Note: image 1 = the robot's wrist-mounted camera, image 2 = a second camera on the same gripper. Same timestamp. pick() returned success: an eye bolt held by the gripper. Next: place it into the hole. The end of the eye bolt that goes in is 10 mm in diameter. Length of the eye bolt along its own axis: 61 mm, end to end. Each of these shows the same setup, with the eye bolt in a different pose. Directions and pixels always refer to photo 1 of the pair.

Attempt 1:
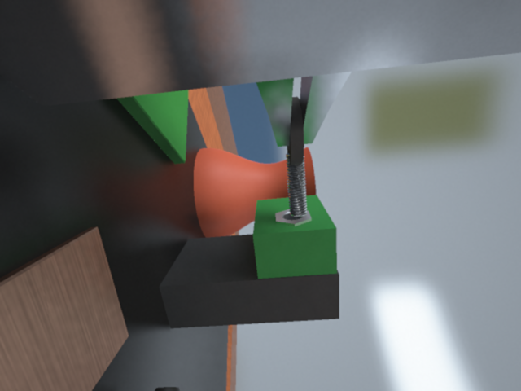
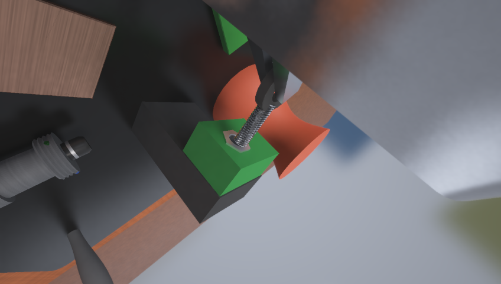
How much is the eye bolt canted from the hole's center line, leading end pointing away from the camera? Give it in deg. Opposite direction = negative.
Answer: 0

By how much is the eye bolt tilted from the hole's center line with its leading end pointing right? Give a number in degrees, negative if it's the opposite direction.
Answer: 0

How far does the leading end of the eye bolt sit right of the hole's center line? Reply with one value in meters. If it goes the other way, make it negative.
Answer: 0.0032
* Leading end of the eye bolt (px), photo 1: (298, 213)
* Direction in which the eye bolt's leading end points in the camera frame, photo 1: [0.10, 0.95, 0.31]

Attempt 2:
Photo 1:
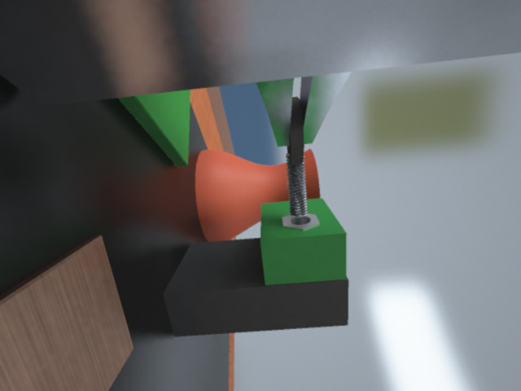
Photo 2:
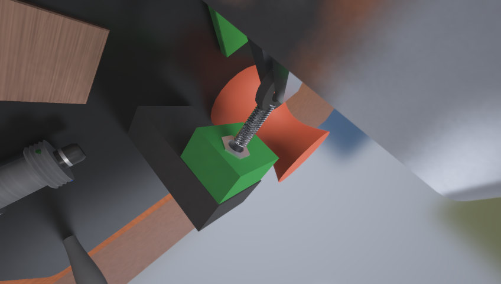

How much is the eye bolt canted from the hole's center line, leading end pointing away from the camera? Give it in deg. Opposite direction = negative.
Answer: -1

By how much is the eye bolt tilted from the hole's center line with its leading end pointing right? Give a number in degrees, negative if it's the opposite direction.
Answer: 0

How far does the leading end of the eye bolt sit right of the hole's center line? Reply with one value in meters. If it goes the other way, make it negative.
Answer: -0.0007
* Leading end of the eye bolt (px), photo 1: (298, 214)
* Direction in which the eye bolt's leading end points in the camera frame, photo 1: [0.10, 0.95, 0.30]

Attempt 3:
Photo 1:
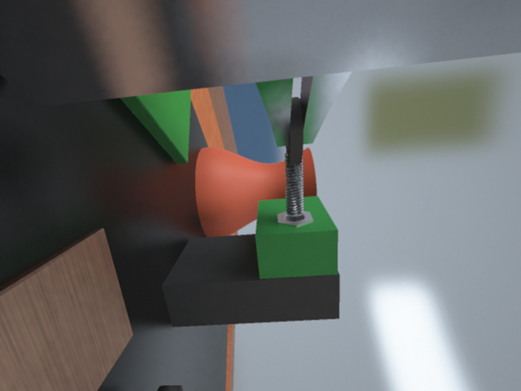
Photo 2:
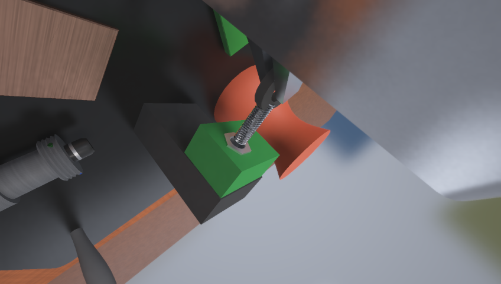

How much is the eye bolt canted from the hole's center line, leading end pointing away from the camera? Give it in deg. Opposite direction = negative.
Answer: 1

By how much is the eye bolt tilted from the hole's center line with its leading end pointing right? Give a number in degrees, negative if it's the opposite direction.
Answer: -2

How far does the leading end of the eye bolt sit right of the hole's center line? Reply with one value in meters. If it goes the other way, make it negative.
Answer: 0.0002
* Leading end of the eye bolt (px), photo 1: (294, 213)
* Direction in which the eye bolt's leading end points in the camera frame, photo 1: [0.06, 0.94, 0.34]

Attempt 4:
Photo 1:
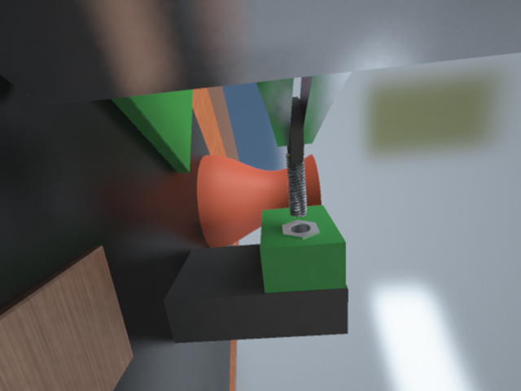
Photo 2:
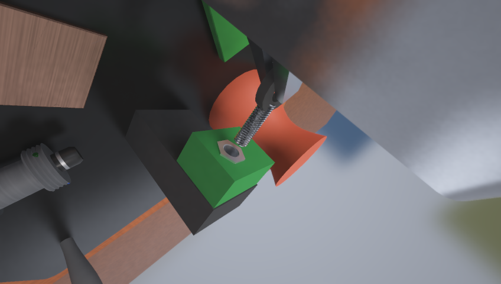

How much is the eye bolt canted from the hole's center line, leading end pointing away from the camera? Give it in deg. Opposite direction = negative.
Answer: 0

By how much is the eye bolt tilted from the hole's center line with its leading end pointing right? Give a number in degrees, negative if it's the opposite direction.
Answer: 0

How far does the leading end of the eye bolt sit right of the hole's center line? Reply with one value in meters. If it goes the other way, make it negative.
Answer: -0.0005
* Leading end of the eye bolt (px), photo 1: (298, 214)
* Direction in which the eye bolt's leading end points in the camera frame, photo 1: [0.10, 0.95, 0.30]
